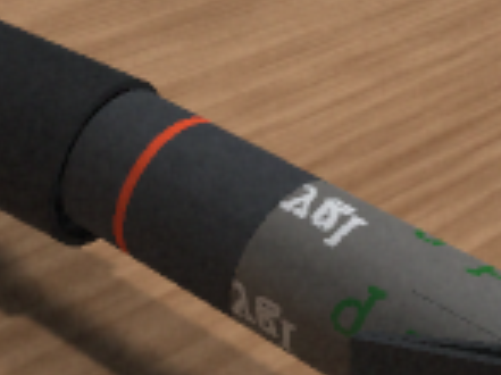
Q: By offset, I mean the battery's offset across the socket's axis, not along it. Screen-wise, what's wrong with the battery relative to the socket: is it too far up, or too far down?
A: It's too far up on the screen.
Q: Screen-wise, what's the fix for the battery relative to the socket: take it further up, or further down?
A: Take it further down on the screen.
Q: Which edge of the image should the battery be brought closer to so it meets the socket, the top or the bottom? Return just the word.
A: bottom
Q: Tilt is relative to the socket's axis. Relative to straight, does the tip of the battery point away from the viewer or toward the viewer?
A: away
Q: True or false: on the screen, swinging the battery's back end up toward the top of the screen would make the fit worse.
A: False
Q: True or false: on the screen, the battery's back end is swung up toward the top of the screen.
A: False
